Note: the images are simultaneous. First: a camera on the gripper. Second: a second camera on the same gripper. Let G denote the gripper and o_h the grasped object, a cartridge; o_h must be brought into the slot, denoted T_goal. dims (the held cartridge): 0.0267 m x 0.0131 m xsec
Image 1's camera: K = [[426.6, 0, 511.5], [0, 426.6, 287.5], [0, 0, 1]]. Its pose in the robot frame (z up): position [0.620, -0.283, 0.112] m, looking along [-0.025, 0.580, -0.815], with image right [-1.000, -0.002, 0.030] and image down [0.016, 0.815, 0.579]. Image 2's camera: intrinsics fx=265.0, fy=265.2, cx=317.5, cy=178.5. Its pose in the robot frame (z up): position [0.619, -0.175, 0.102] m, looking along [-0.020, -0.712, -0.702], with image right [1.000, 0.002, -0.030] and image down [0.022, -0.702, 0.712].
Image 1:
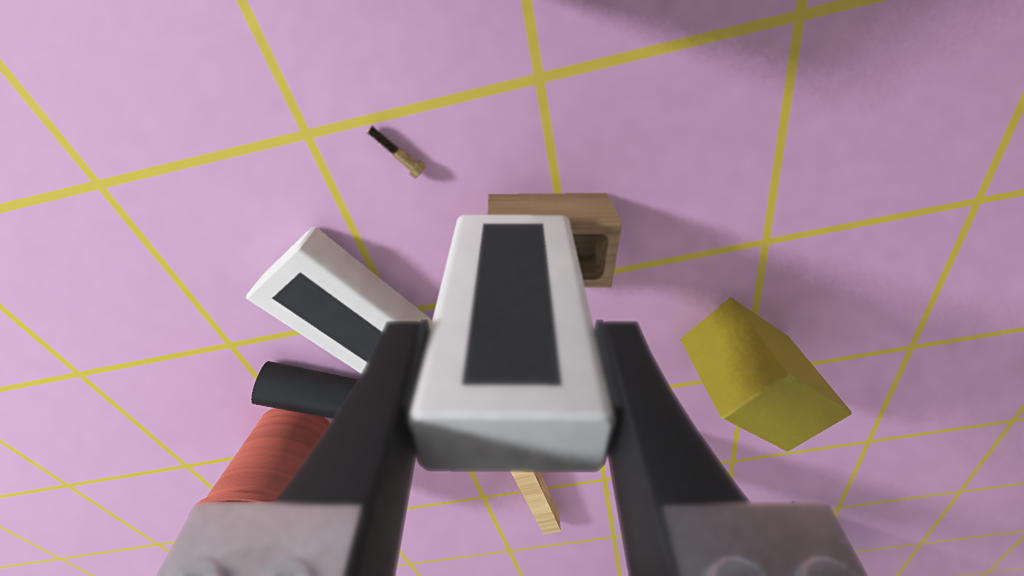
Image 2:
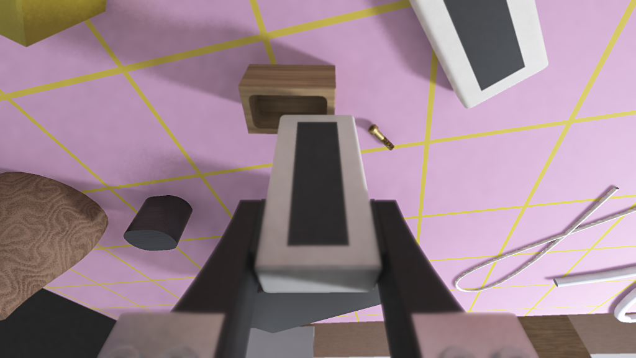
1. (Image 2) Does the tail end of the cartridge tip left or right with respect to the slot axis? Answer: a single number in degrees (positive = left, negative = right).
-2

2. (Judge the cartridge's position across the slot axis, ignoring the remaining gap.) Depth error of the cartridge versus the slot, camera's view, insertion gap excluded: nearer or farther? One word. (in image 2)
farther

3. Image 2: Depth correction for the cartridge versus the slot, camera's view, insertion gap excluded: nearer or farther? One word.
nearer

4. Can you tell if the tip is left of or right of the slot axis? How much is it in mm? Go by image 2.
Right, 11 mm

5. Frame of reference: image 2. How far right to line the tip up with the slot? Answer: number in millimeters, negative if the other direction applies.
-11

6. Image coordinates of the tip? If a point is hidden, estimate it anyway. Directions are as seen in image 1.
[513, 238]

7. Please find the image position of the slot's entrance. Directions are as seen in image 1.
[552, 258]

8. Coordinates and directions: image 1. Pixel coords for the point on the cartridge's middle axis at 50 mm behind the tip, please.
[511, 399]

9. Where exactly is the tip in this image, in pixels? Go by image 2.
[317, 129]

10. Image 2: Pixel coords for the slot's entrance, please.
[288, 113]

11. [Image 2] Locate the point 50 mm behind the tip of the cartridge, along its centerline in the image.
[318, 249]

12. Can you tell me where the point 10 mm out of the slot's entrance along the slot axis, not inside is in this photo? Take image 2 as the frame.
[285, 129]

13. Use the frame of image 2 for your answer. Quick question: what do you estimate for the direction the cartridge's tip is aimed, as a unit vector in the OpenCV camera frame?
[-0.01, -0.71, 0.70]

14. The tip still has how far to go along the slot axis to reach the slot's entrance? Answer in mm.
1 mm

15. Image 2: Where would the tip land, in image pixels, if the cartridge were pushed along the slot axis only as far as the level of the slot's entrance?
[317, 128]

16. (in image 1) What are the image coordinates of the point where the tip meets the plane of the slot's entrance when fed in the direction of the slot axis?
[513, 237]

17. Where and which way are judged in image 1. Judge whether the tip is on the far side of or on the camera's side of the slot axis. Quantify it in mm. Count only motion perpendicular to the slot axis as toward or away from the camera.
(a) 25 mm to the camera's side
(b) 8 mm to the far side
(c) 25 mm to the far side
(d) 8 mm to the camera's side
d
